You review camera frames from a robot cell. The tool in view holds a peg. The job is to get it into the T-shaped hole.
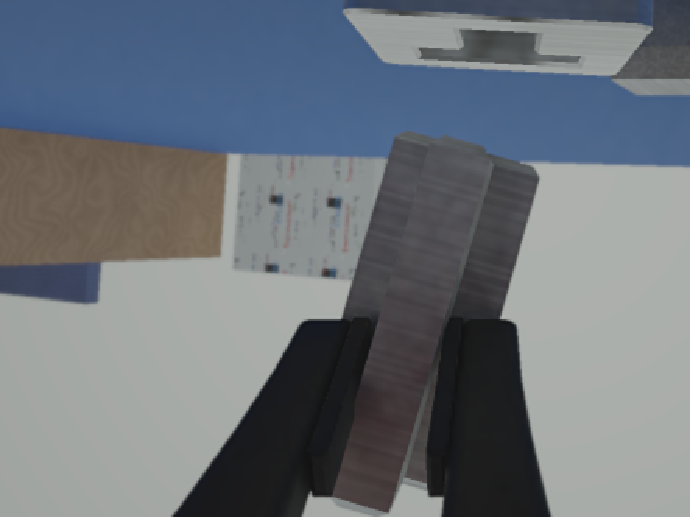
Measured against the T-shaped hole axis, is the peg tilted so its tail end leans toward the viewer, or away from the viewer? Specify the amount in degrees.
Away, 1 deg

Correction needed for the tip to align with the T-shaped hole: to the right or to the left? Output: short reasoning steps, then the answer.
Tip at [468, 145], T-shaped hole at [498, 48]
Gap along the axis ≈ 11.6 mm
Pushed straight in, it lands at [474, 47]
Its miss has a component of 24.7 px to the left
Scale that way ≈ 8.47 px/mm
Offset = 24.7 / 8.47 = 2.9 mm
Answer: Right

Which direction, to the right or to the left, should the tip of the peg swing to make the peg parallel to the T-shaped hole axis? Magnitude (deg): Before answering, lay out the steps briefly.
Tip at [468, 145]
30 mm back along its center line: [396, 395]
If it were straight, that would be at [453, 405]
The difference has a component of 57.7 px to the left
At about 8.71 px/mm, that's 57.7 / 8.71 = 6.6 mm
Its tail end leans asin(6.6 / 30) = 13° that way, so its tip points to the right
Answer: Left, 13 deg

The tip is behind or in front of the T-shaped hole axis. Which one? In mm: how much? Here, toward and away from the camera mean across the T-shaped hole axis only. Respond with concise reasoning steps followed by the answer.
Tip at [468, 145], T-shaped hole at [498, 48]
Gap along the axis ≈ 11.6 mm
Pushed straight in, it lands at [474, 47]
Its miss has a component of 0.3 px away from the viewer
Scale that way ≈ 1.54 px/mm
Offset = 0.3 / 1.54 = 0.2 mm
Answer: Behind, 0.2 mm

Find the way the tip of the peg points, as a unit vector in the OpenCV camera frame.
[0.27, -0.96, 0.06]

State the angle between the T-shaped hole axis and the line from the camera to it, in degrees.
80 deg
